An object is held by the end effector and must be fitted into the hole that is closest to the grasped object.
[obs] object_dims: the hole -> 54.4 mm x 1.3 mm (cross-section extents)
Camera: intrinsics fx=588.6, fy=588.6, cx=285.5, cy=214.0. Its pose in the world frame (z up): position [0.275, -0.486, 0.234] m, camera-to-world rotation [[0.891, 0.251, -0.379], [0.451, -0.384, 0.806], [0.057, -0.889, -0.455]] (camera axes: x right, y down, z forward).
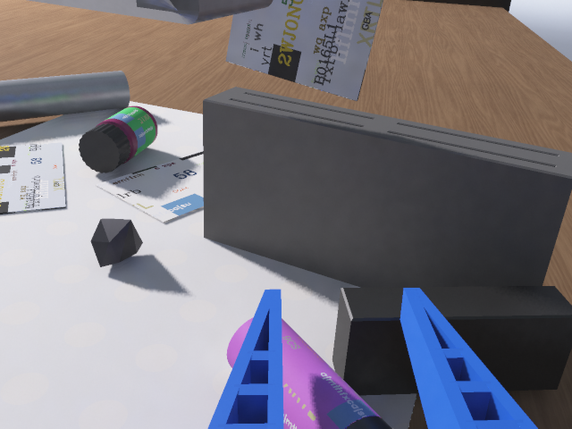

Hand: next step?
Tilt the object's upper end 8.4 deg left and 3.1 deg toward the camera, pivoting on its bottom. Move the object 2.4 mm right and 1.8 mm toward the camera. Then slide it straight in.

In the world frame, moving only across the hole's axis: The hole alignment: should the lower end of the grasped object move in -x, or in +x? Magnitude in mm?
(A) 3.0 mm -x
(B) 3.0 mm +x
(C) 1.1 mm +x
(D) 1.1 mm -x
B

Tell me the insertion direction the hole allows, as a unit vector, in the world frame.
[0.00, 0.00, -1.00]

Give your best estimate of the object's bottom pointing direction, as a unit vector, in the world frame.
[-0.11, -0.11, -0.99]

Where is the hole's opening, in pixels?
(293, 111)

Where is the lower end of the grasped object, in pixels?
(289, 80)

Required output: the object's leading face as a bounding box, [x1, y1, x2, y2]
[228, 62, 353, 100]

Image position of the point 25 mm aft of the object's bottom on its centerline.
(303, 10)

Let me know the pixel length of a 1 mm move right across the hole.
2.7

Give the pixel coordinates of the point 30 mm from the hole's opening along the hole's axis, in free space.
(299, 28)

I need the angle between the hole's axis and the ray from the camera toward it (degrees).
72.8 deg

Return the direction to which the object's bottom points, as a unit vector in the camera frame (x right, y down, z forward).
[-0.20, 0.89, 0.40]

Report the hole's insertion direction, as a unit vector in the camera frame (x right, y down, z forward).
[-0.06, 0.89, 0.46]

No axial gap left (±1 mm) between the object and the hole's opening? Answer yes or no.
No

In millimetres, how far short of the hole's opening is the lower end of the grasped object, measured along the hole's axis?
11.1 mm

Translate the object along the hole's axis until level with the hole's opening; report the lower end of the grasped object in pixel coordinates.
(287, 110)

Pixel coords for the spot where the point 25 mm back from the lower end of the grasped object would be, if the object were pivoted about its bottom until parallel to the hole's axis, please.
(293, 9)

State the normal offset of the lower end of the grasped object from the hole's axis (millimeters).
3.0 mm
